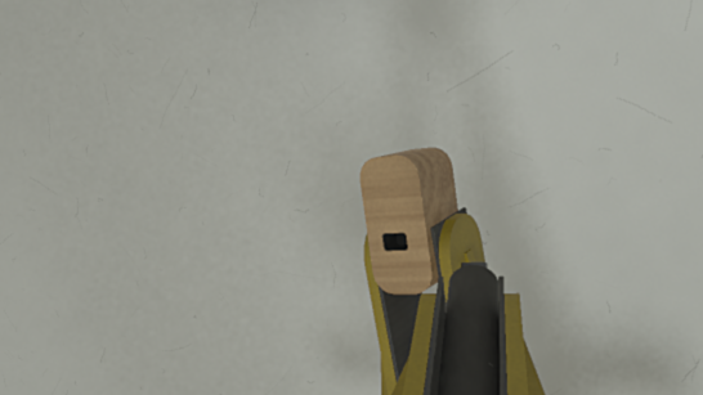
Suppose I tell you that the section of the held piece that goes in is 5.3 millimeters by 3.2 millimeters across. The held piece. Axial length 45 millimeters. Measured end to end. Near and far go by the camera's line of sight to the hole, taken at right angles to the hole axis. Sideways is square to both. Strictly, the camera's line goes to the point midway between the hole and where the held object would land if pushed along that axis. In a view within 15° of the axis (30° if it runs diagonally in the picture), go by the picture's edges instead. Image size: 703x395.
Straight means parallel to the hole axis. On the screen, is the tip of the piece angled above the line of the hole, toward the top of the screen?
Yes

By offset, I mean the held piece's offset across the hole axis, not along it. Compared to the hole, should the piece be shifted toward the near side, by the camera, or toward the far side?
Toward the far side, 14.9 mm.

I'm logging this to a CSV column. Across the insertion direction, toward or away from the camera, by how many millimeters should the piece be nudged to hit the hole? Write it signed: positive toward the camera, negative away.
-14.9

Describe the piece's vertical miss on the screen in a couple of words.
Too far down

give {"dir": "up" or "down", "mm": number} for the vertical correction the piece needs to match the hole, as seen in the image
{"dir": "up", "mm": 12.5}

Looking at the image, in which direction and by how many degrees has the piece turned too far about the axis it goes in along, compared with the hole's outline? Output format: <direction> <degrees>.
clockwise 10

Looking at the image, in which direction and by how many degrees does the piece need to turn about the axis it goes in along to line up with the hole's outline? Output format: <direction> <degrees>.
counterclockwise 10

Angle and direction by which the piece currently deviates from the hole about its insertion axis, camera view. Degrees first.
10° clockwise

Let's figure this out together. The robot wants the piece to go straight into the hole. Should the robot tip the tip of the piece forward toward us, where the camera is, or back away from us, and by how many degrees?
Forward toward us, 13 degrees.

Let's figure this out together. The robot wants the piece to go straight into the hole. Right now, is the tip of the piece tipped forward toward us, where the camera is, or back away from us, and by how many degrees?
Back away from us, 13 degrees.

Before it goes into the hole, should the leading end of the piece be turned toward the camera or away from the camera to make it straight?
toward
